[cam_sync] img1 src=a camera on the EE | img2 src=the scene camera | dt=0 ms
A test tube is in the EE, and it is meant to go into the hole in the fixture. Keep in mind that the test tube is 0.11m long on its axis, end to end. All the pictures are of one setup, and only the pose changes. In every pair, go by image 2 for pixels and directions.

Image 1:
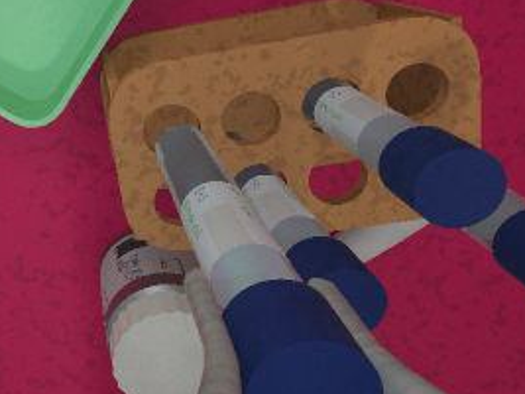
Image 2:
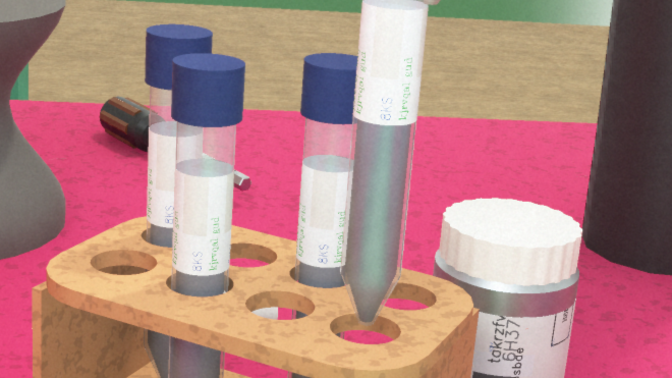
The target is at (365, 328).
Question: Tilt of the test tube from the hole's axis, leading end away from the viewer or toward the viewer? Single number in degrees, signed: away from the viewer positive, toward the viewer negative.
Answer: 0

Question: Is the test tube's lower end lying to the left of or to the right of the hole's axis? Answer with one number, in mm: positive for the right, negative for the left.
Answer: 0.0

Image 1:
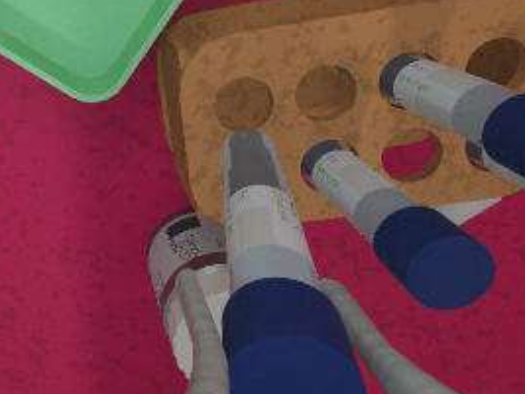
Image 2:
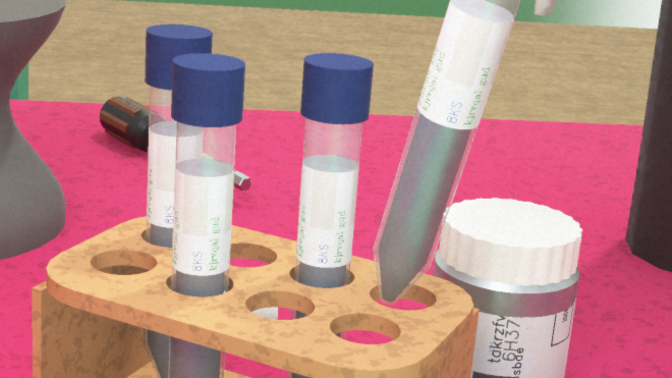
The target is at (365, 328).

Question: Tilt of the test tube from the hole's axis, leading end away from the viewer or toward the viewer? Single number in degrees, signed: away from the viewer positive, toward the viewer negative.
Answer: 7

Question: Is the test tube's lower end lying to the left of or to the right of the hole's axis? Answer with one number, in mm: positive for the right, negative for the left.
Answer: 5.0

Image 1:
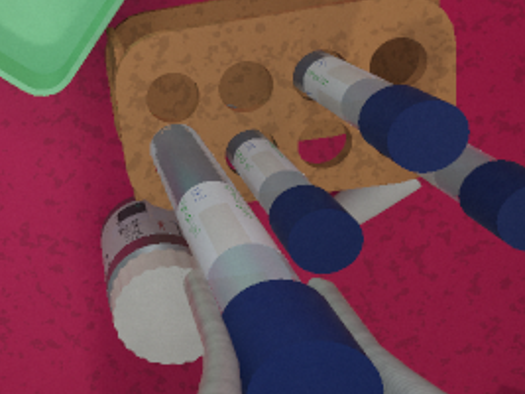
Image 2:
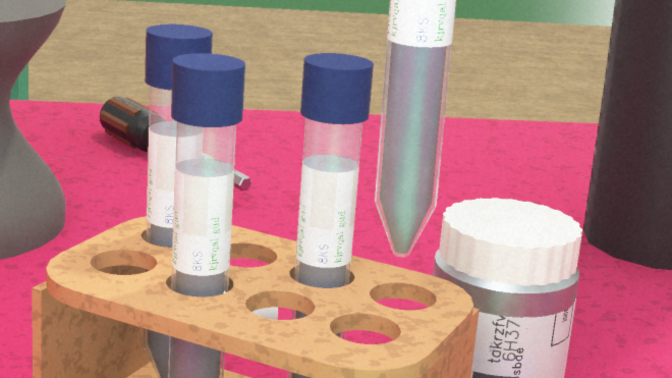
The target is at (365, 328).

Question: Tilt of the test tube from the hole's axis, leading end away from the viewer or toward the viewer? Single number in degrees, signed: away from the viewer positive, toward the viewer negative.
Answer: -1

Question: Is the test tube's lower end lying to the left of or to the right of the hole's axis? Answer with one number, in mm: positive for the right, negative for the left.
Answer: 7.2

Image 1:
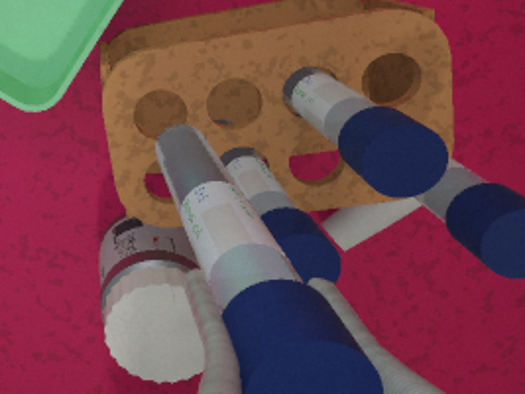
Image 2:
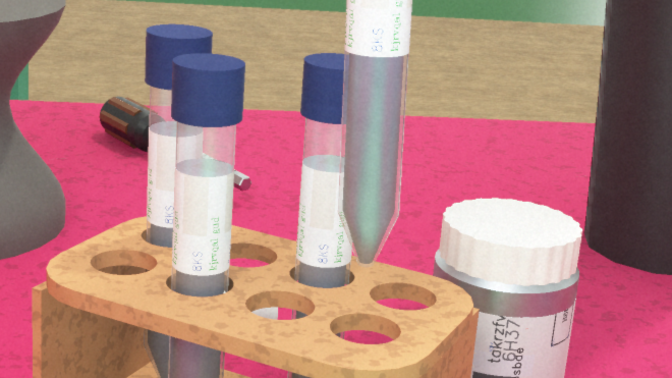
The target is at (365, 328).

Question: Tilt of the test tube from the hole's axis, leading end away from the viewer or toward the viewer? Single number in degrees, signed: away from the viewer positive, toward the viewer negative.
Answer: -1

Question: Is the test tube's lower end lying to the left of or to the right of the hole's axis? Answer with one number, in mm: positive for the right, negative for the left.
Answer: -1.4

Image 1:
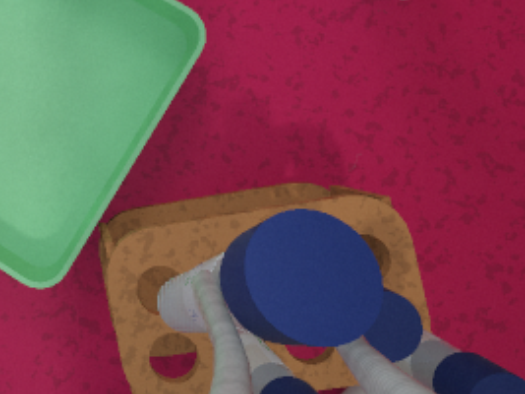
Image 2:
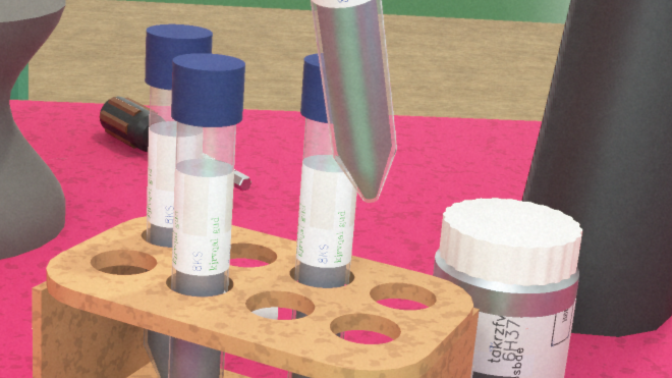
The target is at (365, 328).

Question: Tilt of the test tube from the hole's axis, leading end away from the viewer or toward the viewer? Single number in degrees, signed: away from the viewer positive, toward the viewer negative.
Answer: 16

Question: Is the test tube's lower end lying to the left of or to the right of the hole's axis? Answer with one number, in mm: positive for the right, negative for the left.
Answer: -1.6
